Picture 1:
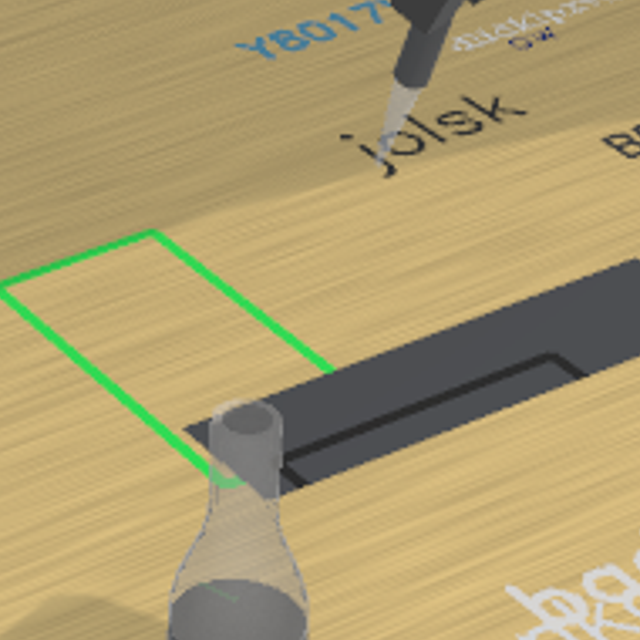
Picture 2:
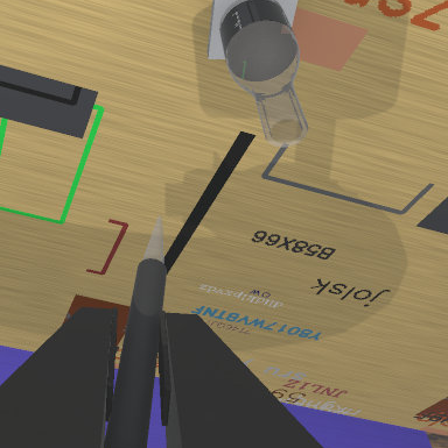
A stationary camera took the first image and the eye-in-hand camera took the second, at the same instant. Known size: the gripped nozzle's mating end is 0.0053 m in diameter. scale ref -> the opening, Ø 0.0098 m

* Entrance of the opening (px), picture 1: (247, 419)
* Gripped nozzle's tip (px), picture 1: (377, 165)
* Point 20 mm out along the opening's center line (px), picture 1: (250, 331)
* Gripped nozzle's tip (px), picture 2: (160, 217)
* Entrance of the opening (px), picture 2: (286, 131)
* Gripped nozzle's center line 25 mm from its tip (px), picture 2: (150, 283)
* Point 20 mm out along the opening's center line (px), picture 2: (300, 175)
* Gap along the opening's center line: 37 mm
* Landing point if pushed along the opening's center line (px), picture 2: (158, 130)
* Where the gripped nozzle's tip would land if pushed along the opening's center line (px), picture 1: (366, 326)

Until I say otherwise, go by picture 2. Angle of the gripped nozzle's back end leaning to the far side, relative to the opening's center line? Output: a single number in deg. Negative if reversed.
-14

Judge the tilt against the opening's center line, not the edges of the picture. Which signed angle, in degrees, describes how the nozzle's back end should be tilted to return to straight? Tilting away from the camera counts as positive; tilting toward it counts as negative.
+14°

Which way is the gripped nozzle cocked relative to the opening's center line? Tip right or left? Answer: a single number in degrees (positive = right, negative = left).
+3

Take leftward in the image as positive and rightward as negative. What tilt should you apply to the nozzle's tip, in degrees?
3°

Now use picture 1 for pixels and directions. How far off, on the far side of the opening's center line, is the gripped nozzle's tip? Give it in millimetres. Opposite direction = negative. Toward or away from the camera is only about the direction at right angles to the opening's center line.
+34
